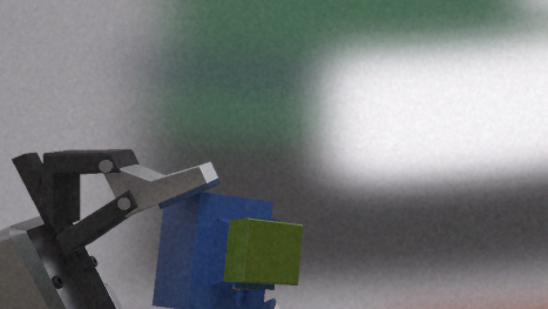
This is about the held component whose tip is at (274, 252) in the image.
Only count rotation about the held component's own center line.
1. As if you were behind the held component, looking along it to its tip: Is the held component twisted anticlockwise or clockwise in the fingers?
Anticlockwise
